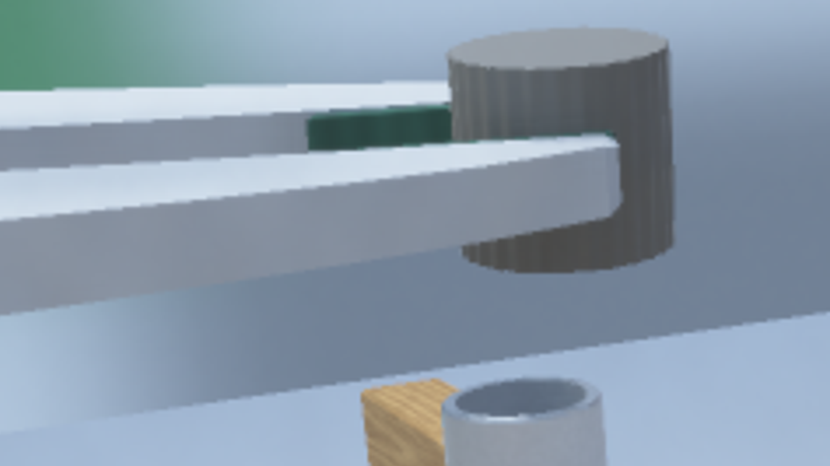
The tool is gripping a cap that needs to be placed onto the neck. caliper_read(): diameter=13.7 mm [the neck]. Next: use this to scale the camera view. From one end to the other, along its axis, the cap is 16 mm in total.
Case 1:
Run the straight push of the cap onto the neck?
No. Swing the cap's rear end 3° away from the viewer, pivoting on its leading end. Move the cap 4.9 mm to the left and 1.8 mm toward the viewer. Then guide it straight on.
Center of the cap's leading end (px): [567, 244]
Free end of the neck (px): [521, 397]
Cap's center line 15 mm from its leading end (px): [558, 61]
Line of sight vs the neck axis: 75°
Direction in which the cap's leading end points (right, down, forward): [0.05, 0.91, 0.42]
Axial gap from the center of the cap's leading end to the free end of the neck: 12.2 mm
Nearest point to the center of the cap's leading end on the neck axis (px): [509, 253]
